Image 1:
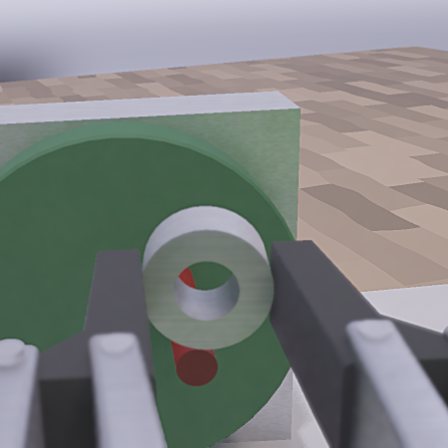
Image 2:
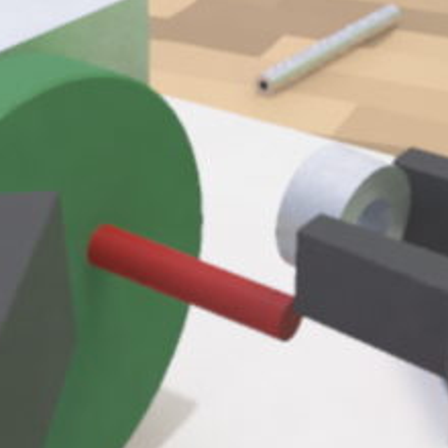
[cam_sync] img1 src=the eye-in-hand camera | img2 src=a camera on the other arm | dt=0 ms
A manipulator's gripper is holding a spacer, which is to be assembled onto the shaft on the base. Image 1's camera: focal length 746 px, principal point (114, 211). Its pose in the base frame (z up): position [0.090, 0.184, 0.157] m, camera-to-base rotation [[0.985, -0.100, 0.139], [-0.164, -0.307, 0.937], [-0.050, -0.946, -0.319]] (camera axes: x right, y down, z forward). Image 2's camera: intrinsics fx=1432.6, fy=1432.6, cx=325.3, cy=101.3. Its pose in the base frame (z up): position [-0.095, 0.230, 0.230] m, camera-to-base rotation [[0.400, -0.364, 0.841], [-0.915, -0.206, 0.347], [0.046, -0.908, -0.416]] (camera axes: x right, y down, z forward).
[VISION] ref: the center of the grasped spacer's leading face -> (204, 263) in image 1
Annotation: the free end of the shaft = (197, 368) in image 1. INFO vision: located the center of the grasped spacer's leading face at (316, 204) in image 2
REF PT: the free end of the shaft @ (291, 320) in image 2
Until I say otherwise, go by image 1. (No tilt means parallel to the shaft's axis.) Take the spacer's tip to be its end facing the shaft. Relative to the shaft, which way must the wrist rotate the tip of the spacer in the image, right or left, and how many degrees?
Left, 6 degrees
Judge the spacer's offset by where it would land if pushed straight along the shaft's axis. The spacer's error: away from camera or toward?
Toward the camera.
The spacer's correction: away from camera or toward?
Away from the camera.
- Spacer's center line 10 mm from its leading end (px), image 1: (206, 284)
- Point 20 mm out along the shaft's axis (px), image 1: (209, 419)
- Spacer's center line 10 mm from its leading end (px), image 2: (357, 223)
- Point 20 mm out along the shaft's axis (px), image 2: (377, 353)
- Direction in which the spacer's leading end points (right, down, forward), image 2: [-0.79, -0.31, 0.53]
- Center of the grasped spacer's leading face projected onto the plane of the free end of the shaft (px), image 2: (301, 199)
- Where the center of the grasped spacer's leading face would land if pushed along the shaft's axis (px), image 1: (202, 257)
